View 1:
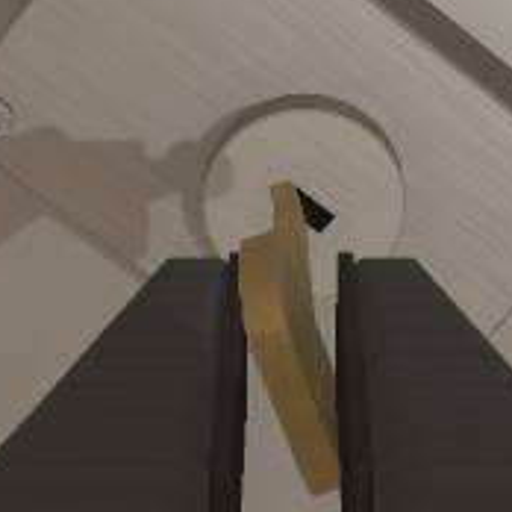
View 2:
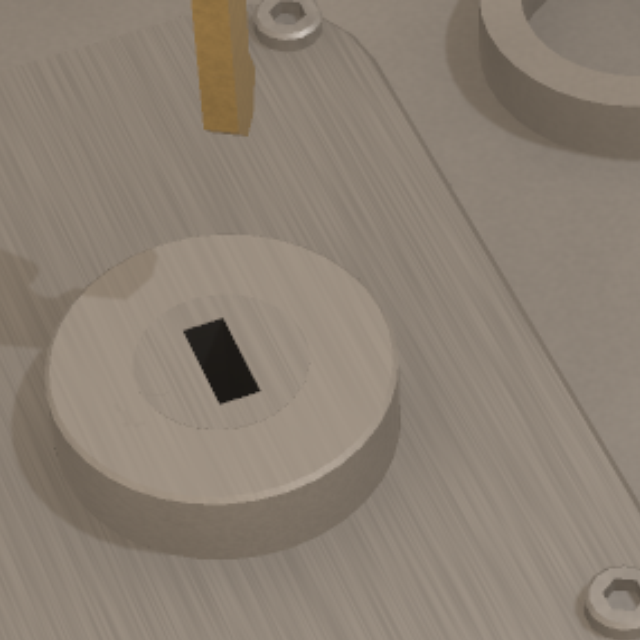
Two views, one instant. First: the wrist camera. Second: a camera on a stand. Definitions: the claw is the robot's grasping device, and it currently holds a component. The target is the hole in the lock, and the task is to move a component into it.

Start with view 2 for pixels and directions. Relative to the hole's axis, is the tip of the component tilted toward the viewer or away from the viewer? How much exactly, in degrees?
away, 2.1 degrees
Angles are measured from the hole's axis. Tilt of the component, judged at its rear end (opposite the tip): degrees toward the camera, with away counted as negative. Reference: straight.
2.1°
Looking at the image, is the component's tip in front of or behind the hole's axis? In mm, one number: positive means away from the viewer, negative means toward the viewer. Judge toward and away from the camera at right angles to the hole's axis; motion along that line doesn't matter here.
8
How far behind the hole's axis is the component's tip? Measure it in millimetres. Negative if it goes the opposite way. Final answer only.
8
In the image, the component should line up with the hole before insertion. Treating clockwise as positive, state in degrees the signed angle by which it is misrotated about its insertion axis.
+31.8°
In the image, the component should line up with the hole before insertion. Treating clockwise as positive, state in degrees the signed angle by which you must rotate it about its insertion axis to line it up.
-31.8°
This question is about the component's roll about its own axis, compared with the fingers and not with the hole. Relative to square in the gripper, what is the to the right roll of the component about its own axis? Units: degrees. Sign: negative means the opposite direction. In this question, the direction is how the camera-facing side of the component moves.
19.3
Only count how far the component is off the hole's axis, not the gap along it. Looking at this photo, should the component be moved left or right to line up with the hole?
It should be moved left.
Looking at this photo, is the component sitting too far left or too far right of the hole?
It's sitting too far right.
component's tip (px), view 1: [286, 194]
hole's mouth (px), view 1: [304, 207]
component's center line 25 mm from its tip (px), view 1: [291, 284]
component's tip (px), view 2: [233, 123]
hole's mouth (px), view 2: [221, 361]
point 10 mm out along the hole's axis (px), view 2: [211, 270]
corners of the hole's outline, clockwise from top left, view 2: [182, 331], [222, 317], [261, 391], [219, 405]
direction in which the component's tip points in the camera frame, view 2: [-0.01, 0.57, 0.82]
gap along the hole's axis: 17 mm
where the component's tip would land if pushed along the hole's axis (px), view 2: [247, 280]
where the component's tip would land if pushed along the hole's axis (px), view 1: [286, 149]
